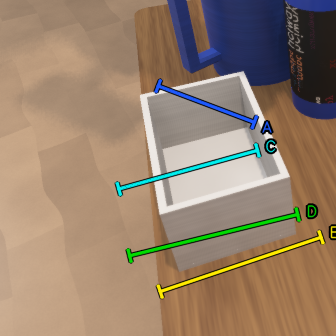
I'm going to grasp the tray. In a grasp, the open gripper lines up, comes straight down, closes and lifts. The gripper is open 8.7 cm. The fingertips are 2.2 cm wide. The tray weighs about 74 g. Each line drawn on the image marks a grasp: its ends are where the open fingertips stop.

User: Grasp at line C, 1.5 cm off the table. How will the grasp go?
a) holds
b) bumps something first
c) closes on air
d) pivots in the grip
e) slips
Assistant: b
